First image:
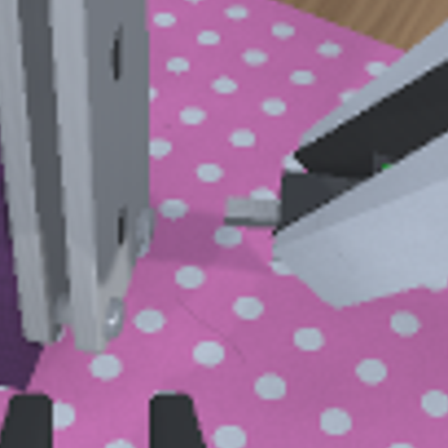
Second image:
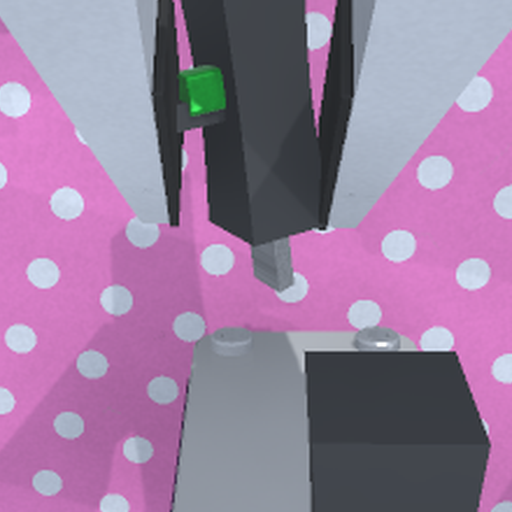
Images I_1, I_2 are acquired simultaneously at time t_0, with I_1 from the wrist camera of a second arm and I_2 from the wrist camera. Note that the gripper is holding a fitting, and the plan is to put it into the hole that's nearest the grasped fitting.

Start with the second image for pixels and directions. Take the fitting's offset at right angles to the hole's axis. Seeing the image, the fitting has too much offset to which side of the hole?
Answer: The left

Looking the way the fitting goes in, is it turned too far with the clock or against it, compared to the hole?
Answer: Against it

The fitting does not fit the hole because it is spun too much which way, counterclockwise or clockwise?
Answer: counterclockwise

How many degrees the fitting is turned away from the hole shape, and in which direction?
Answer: 27° counterclockwise

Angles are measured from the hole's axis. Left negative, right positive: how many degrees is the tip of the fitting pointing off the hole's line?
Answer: 7°

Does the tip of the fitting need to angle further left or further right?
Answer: Further left

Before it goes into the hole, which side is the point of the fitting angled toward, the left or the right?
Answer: It's angled toward the right.
